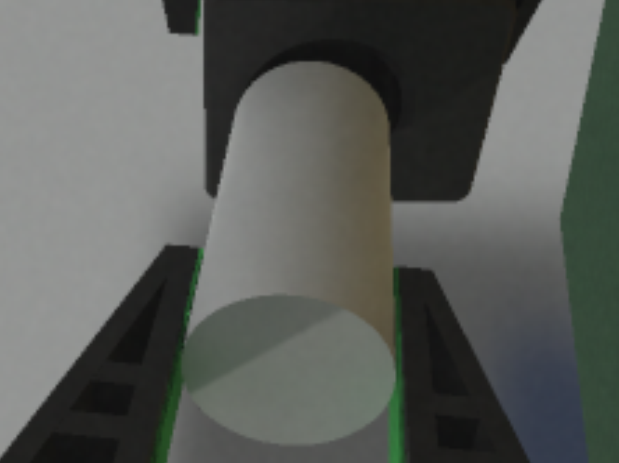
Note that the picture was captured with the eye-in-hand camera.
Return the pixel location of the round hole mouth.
(327, 116)

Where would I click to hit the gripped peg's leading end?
(311, 131)

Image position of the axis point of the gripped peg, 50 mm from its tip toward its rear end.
(290, 341)

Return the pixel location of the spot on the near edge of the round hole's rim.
(319, 50)

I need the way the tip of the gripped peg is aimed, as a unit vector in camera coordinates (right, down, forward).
[0.07, -0.63, 0.77]

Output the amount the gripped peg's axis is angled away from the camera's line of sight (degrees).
31°

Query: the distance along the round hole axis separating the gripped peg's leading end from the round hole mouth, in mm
4.0 mm

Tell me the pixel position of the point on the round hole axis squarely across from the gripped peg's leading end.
(329, 130)

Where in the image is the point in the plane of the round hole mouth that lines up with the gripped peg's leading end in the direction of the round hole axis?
(309, 117)

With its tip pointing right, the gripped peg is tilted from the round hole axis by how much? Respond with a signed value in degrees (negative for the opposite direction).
+6

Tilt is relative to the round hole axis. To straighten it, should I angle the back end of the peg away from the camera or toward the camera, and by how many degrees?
Away from the camera, 7 degrees
